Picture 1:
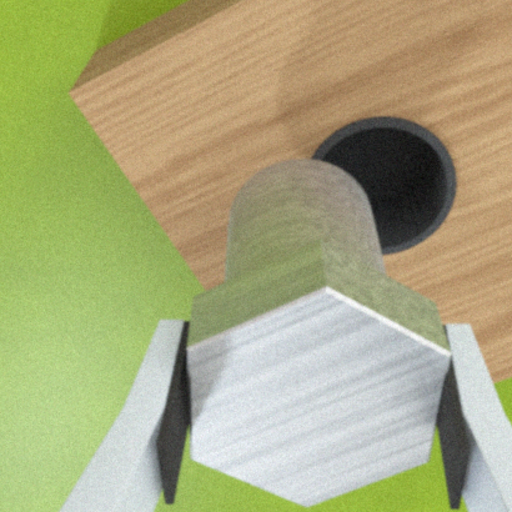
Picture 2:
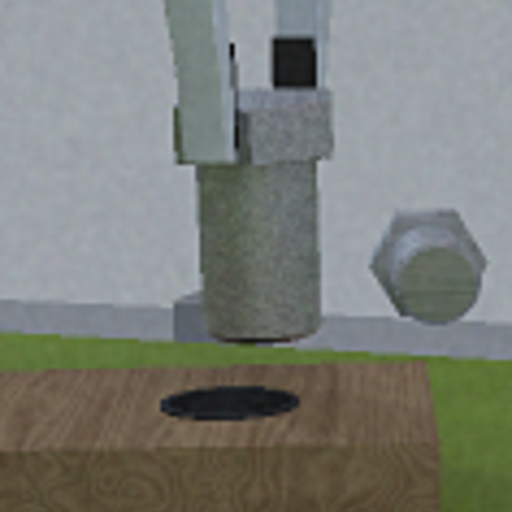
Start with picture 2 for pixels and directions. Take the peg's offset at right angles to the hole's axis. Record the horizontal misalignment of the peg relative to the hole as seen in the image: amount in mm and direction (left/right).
9.5 mm right
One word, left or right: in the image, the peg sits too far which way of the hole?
right
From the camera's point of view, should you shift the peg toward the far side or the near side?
The near side
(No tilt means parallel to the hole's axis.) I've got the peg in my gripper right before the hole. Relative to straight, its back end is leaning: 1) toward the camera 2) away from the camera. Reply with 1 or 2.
1
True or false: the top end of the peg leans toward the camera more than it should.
True
